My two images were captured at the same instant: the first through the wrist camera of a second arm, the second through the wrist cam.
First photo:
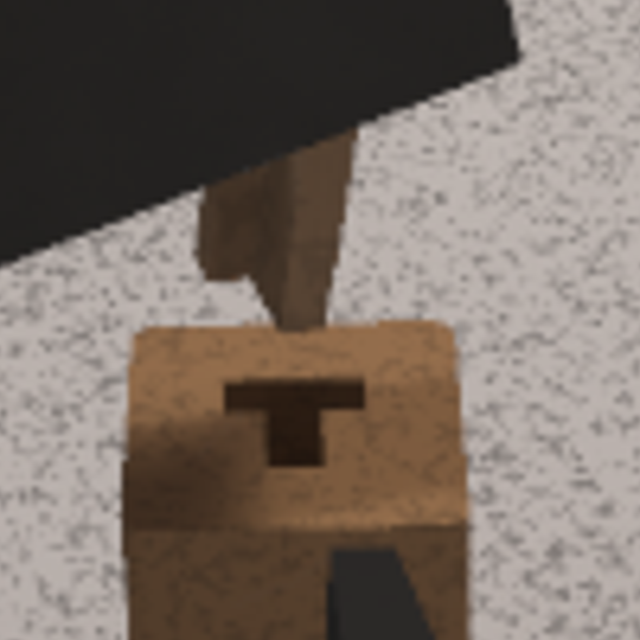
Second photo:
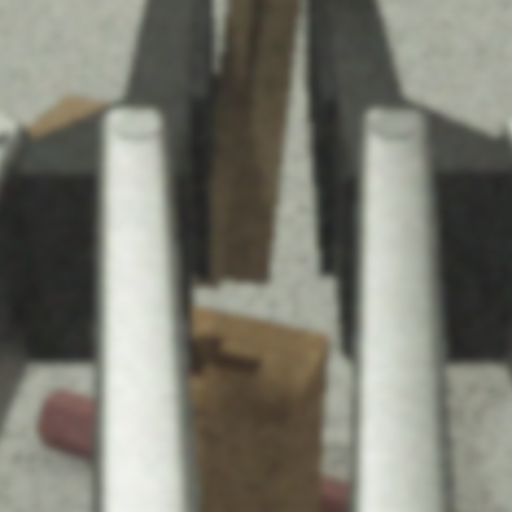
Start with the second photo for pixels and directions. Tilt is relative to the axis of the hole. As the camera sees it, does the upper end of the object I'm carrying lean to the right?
Yes

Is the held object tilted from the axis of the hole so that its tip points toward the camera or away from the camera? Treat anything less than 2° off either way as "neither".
toward

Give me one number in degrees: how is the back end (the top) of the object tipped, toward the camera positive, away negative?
-8°

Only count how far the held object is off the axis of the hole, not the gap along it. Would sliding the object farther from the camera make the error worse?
No

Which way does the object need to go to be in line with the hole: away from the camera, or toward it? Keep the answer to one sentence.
It needs to go away from the camera.

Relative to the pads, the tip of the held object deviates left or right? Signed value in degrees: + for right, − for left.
-7

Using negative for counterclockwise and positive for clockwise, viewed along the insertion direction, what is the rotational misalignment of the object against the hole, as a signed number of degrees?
-18°

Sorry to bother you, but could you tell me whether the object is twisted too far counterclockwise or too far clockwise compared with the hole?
Counterclockwise

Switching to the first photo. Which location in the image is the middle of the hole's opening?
(293, 421)

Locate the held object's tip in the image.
(279, 293)

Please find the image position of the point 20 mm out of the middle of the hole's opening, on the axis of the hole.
(285, 188)

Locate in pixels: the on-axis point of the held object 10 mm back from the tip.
(296, 175)

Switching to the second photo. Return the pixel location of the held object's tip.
(232, 279)

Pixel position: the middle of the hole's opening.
(222, 358)

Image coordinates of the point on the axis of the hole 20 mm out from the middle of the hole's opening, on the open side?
(229, 218)

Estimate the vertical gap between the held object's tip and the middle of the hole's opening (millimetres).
11.9

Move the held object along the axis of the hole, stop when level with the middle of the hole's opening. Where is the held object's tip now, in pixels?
(228, 362)

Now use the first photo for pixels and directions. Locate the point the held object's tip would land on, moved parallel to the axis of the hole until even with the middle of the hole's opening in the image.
(284, 430)
